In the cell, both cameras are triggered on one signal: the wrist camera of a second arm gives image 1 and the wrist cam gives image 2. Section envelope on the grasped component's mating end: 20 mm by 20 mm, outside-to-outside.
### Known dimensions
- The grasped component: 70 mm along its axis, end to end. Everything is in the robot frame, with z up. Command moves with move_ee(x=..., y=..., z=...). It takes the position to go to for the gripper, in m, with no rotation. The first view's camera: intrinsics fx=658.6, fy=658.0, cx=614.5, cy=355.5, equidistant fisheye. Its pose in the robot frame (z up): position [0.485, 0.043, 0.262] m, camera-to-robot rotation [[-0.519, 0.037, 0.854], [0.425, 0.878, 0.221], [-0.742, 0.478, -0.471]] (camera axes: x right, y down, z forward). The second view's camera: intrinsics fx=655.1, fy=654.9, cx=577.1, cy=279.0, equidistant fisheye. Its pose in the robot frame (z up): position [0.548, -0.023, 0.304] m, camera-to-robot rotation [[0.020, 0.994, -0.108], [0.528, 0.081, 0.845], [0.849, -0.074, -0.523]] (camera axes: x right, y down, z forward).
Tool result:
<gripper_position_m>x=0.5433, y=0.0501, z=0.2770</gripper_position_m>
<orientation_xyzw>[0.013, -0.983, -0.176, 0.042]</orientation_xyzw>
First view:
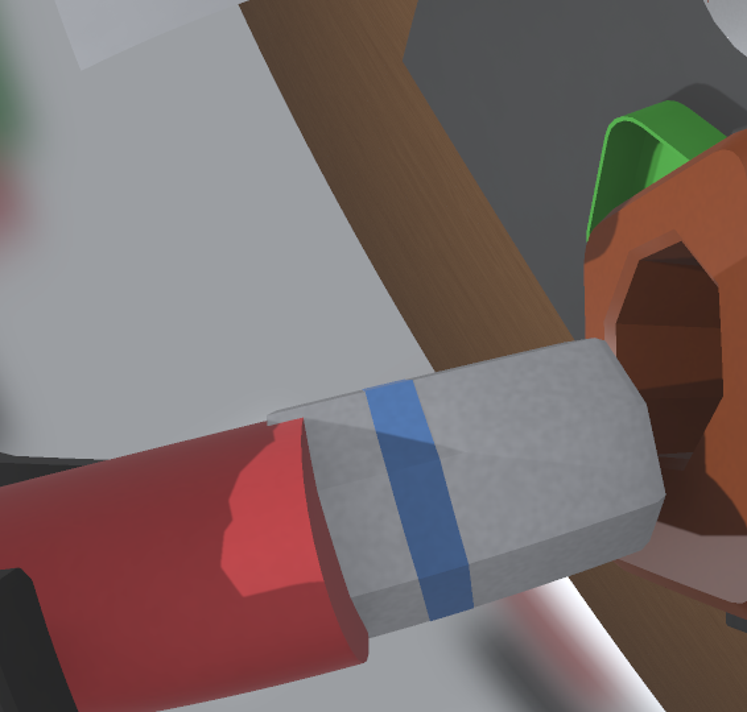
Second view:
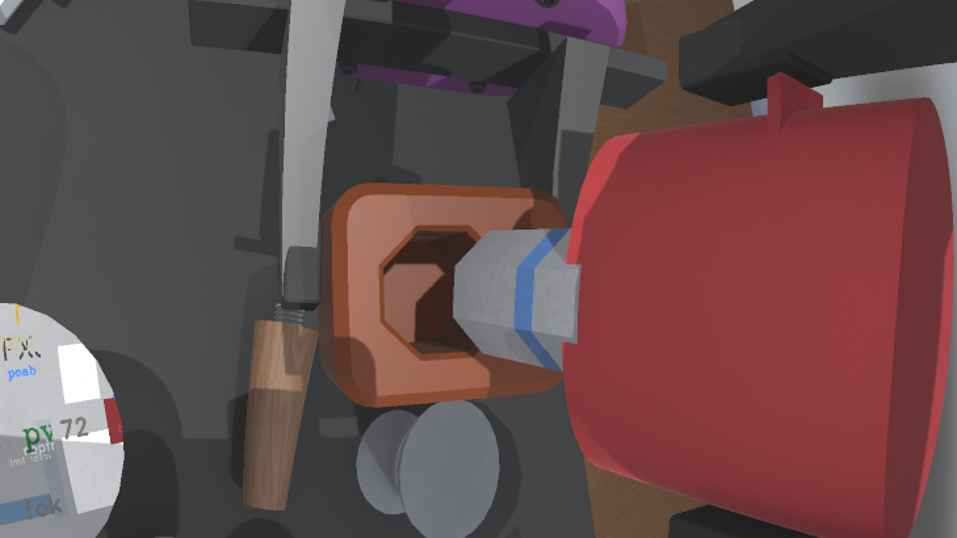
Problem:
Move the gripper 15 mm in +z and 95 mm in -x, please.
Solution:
move_ee(x=0.4483, y=0.0501, z=0.2920)
